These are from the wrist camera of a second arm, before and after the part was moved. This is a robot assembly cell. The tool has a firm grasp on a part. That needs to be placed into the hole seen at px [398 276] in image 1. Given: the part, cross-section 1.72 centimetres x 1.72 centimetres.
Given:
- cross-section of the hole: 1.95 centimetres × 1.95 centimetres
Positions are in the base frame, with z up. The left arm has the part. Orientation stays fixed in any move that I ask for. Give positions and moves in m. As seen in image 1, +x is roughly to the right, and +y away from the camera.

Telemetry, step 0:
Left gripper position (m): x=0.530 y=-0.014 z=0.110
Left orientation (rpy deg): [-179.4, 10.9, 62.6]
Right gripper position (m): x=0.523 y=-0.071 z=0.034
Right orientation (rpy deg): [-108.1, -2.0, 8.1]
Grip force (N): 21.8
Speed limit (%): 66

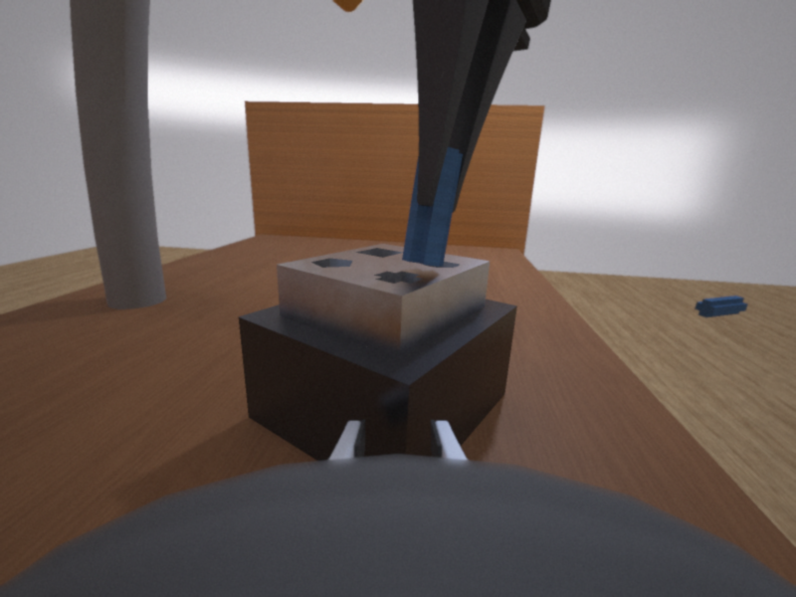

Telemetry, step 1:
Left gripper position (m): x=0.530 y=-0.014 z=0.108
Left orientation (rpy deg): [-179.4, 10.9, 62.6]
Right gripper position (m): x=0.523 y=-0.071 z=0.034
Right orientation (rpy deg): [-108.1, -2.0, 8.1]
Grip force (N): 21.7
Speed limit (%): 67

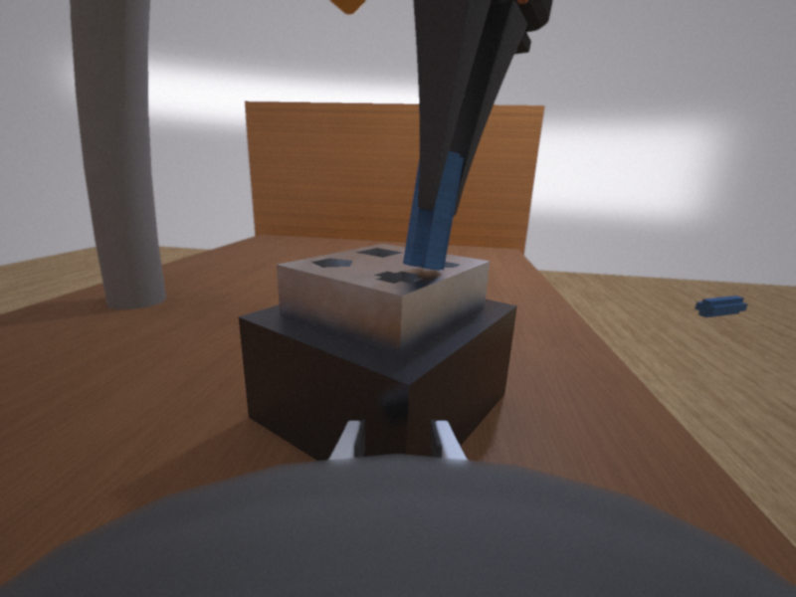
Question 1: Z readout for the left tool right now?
0.108

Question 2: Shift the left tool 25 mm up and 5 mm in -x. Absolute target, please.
x=0.525 y=-0.014 z=0.133

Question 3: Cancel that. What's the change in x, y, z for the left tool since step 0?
x=0.000 y=0.000 z=-0.002
